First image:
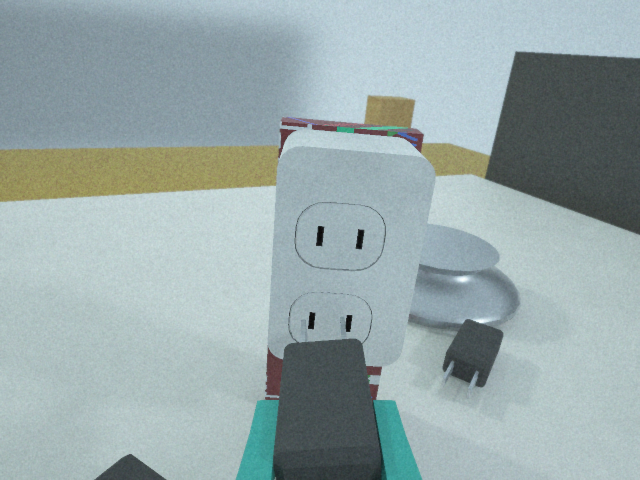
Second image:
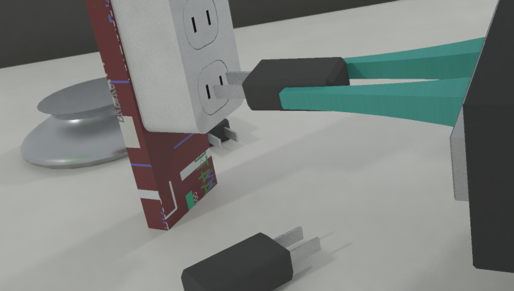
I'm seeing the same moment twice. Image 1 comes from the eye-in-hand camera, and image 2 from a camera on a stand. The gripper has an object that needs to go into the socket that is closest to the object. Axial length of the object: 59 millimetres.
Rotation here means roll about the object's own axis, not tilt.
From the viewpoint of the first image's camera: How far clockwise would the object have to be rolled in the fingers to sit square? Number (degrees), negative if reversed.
5.1
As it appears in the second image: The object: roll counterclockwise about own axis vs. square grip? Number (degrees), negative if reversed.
5.1
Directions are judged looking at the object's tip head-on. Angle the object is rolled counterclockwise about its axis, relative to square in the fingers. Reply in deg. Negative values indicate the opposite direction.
-5.1
